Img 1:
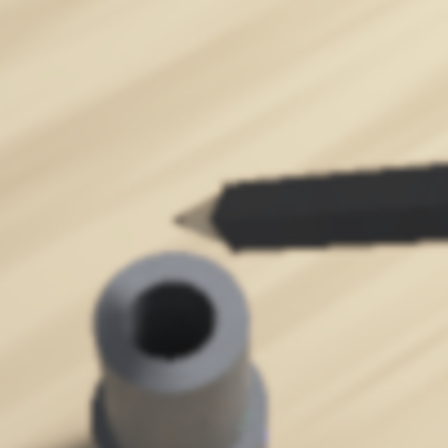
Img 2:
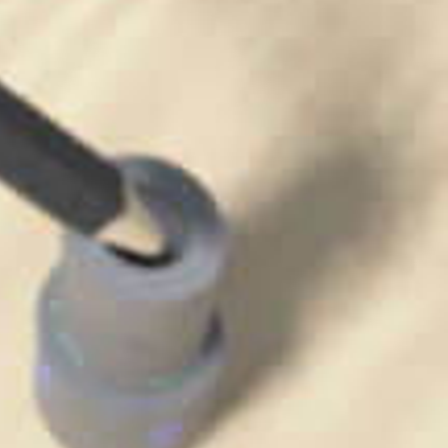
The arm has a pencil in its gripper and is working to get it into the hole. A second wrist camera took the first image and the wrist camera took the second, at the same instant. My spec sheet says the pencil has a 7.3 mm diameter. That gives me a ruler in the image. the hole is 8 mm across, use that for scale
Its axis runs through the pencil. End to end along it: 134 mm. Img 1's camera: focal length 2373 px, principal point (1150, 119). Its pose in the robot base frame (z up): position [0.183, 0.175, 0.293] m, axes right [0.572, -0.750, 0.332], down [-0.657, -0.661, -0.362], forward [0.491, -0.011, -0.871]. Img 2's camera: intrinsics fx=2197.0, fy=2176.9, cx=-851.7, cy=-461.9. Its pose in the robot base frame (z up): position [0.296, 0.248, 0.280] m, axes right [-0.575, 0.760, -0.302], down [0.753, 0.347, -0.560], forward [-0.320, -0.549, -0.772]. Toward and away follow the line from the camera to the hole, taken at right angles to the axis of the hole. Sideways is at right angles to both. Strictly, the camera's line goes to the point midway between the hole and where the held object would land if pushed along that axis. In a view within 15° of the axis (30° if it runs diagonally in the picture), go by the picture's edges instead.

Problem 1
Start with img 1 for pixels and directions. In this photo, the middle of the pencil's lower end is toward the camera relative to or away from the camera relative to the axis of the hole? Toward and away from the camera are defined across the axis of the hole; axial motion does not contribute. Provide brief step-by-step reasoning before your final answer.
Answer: Img 1: bottom at (176, 220), hole at (171, 320)
Img 2: bottom at (171, 255), hole at (143, 226)
Let g be the gap along the axis, d the offset away from img 1's camera, and s the offset to the right in img 1
s ≈ 1.1 mm
In img 1 it looks 9.0 mm out along the axis: 0.29 g + 0.96 d - 0.01 s = 9.0
In img 2 it looks -1.8 mm out along the axis: 0.31 g - 0.78 d - 0.54 s = -1.8
Solving: g = 11.2 mm, d = 6.0 mm
Answer: Away
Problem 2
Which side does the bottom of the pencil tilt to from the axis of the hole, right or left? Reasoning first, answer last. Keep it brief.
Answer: Bottom at (176, 220)
30 mm back along its center line: (356, 208)
If it were straight, that would be at (166, 98)
The difference has a component of 180.3 px right
At about 13.15 px/mm, that's 180.3 / 13.15 = 13.7 mm
Its top leans asin(13.7 / 30) = 27° that way, so its bottom points left
Answer: Left
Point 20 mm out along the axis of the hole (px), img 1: (165, 254)
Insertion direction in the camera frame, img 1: [-0.33, 0.36, 0.87]
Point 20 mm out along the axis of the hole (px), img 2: (154, 152)
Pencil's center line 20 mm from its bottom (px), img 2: (37, 159)
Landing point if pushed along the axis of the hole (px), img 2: (164, 292)
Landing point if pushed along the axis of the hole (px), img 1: (179, 259)
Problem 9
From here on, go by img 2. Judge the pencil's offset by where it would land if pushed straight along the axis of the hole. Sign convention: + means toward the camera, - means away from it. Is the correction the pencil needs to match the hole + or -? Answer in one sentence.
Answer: The correction is -.
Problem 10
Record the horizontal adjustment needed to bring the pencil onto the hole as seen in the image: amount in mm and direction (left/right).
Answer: 2.6 mm left
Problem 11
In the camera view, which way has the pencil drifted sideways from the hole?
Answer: To the right
